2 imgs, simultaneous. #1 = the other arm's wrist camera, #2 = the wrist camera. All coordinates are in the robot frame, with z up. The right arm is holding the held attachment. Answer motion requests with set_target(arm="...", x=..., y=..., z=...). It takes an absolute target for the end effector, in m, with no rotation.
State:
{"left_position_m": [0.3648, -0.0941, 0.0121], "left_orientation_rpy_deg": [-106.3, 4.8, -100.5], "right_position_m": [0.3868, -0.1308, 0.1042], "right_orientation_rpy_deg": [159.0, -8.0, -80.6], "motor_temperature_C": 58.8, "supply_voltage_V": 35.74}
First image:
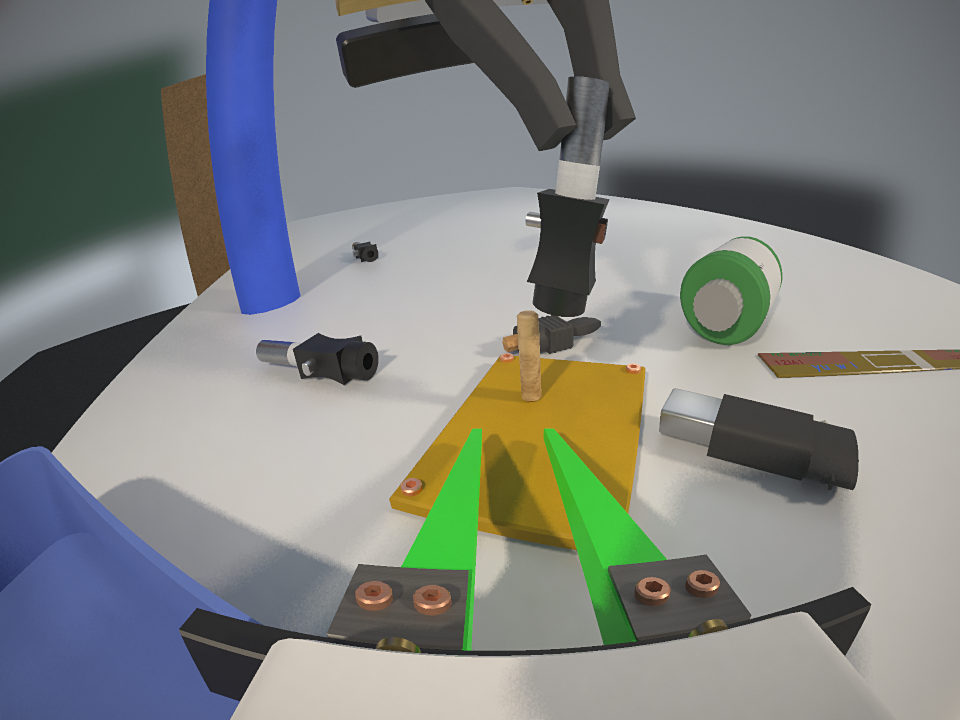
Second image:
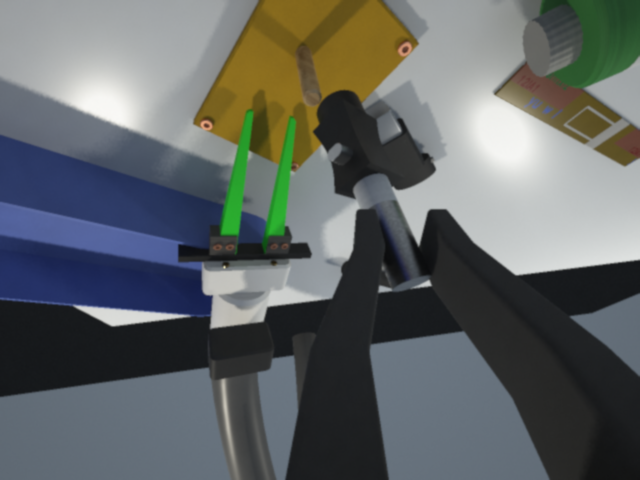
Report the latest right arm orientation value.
[159.0, -8.0, -80.6]
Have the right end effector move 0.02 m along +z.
set_target(arm="right", x=0.3868, y=-0.1308, z=0.1242)
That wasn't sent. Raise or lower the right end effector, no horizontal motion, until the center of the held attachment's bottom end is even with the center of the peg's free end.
set_target(arm="right", x=0.3868, y=-0.1308, z=0.1024)
